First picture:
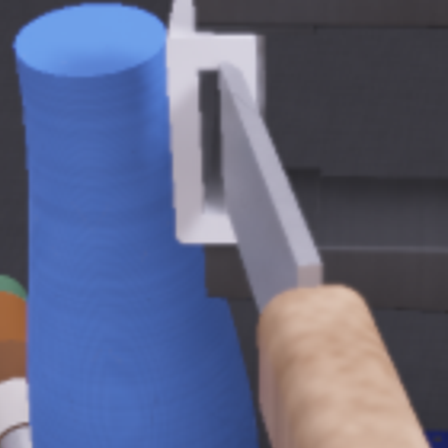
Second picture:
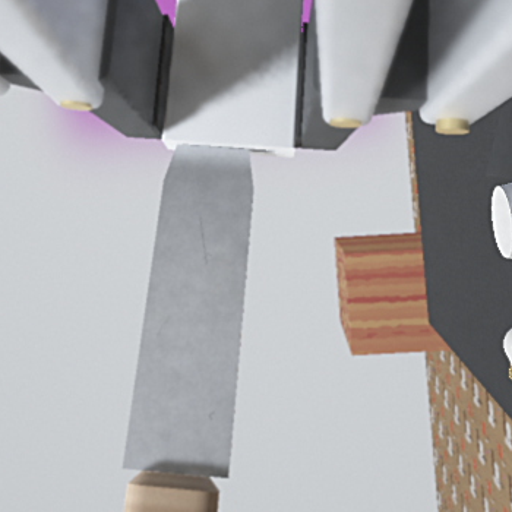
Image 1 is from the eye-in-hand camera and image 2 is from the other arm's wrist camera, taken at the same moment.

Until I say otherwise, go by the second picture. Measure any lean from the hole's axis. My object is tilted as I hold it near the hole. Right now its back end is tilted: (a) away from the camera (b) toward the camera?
b
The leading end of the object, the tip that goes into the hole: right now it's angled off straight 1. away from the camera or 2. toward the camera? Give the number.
1
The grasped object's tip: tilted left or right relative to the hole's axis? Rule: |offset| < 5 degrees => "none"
none
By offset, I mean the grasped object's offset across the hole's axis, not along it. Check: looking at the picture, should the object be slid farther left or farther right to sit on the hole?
Farther right
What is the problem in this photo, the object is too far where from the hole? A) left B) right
A
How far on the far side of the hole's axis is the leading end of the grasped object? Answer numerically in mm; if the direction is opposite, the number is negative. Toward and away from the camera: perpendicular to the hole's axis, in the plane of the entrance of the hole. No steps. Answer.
-1.2
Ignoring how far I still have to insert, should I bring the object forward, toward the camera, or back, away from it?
I should bring it back.
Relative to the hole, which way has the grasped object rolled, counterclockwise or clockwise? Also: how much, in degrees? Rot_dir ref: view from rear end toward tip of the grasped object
0 degrees
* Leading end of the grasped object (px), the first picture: [225, 120]
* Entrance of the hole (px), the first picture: [214, 144]
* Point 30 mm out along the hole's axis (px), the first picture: [202, 253]
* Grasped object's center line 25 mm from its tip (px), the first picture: [256, 204]
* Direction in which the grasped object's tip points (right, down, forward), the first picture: [-0.18, -0.63, 0.76]
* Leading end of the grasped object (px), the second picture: [213, 147]
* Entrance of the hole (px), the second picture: [229, 148]
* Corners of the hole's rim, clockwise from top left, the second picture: [181, 144], [276, 150], [276, 153], [183, 147]
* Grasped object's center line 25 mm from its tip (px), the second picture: [198, 271]
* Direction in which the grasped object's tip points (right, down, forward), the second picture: [0.08, -0.89, 0.44]
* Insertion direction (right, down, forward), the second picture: [0.07, -0.96, 0.28]
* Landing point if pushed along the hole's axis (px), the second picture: [213, 146]
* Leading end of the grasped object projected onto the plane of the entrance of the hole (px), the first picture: [225, 119]
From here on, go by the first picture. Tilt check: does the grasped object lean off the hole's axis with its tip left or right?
Left
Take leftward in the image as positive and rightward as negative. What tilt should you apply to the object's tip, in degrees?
-10°
